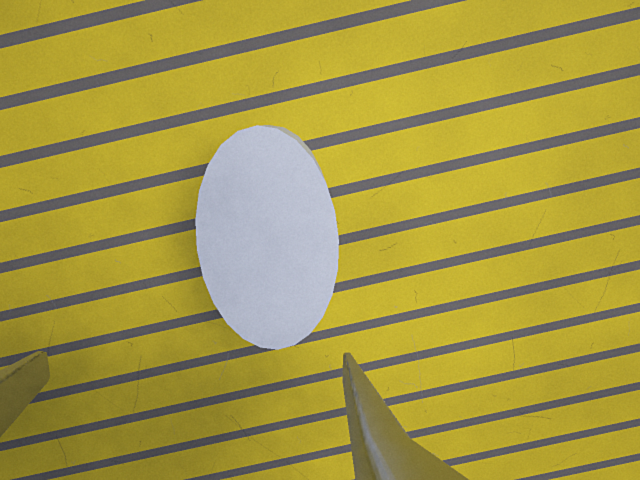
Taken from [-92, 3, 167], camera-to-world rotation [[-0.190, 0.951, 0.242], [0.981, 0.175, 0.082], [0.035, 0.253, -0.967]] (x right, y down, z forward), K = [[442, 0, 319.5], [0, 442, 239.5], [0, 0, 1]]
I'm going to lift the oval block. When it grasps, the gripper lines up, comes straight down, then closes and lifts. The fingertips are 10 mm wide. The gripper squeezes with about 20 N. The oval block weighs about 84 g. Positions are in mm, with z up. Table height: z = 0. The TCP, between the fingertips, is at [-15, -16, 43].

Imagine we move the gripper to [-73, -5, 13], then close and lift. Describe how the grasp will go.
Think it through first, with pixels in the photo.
Open fingertips: [137, 171] and [399, 176]
Their height above the table: 13 mm
Way in: clear.
The fingers overlap it by 30 mm from their tips.
Width at the pads: 38 mm
Once gripped, the pads press on it about 10° from head-on.
Weight: about 84 g
Center of mass: [273, 227], 17 mm horizontally from the middle of where it's gripped
The pads can hold that.
Answer: It's held firmly, and lifts cleanly.

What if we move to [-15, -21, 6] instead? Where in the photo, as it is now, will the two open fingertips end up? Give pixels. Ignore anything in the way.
[88, 311] and [321, 313]
